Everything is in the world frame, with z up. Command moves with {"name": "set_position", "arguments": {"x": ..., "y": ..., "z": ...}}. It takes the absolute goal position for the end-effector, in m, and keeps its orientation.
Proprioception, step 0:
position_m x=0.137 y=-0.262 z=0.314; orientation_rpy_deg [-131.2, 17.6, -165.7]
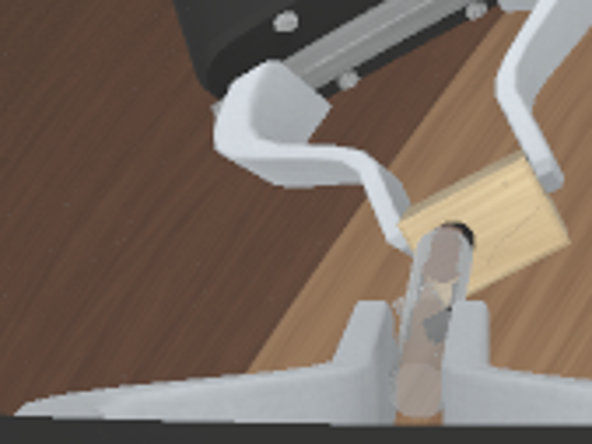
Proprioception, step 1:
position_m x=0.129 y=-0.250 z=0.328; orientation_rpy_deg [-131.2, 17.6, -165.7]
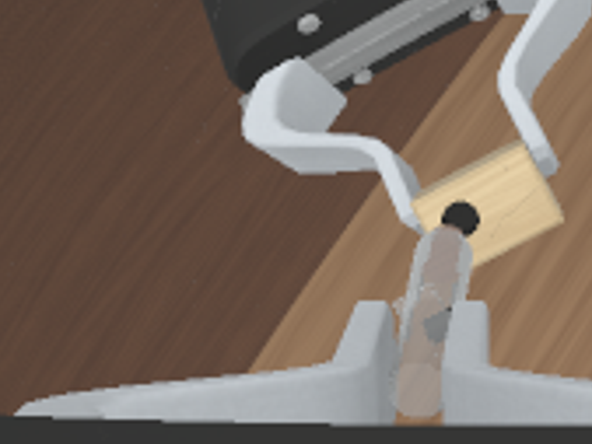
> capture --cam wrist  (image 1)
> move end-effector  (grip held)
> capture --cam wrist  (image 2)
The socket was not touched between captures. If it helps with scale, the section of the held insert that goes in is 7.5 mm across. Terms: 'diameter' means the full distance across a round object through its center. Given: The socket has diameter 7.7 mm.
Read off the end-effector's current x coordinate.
0.129 m
